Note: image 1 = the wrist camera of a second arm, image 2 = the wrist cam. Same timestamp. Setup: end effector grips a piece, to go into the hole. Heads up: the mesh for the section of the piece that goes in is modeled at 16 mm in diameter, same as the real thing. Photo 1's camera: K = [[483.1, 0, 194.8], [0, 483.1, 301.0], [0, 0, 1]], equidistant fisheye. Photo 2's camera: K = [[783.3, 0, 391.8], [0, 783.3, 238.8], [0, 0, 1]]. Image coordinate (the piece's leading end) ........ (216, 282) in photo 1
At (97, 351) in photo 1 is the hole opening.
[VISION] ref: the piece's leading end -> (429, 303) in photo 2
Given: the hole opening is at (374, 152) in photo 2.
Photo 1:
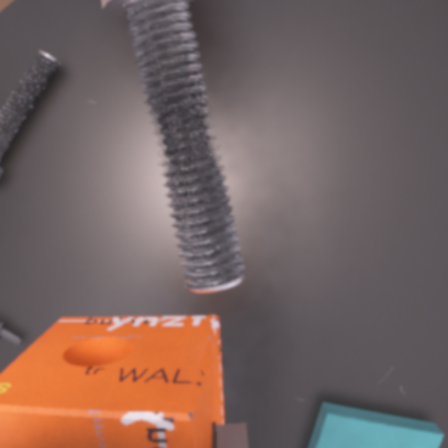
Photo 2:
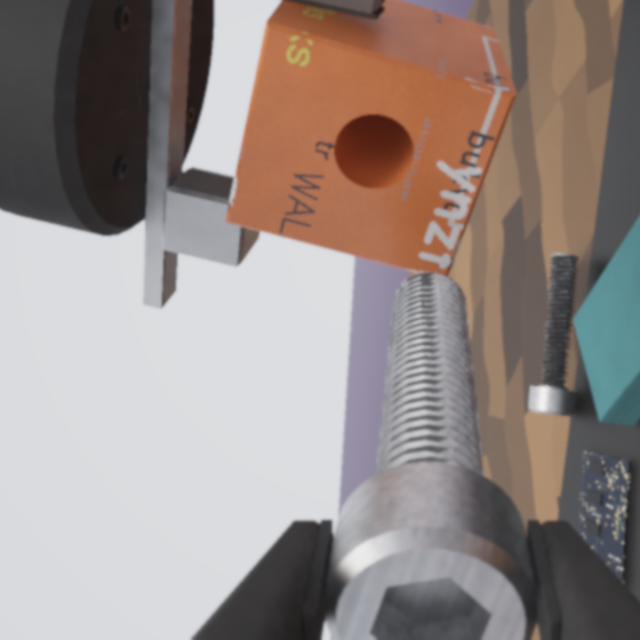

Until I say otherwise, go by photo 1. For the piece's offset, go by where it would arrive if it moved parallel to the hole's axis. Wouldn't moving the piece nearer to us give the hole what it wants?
Yes

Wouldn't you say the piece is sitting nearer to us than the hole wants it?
No

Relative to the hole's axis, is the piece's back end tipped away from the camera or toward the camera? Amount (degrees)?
1° toward

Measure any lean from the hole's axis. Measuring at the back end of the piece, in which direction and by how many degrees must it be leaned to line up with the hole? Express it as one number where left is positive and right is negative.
-8°

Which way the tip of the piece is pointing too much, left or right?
It points too much to the right.
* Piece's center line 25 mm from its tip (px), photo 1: (196, 186)
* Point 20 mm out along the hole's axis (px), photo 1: (86, 268)
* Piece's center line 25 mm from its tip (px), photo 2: (429, 360)
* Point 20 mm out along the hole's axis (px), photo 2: (368, 193)
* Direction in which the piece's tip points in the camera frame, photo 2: [0.04, -0.35, 0.94]
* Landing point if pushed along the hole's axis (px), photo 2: (429, 279)
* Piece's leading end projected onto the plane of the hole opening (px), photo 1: (218, 319)

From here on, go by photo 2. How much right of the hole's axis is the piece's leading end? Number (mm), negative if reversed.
13

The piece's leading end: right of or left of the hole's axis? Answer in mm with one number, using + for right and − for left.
13

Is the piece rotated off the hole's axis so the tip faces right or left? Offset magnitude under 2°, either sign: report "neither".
neither
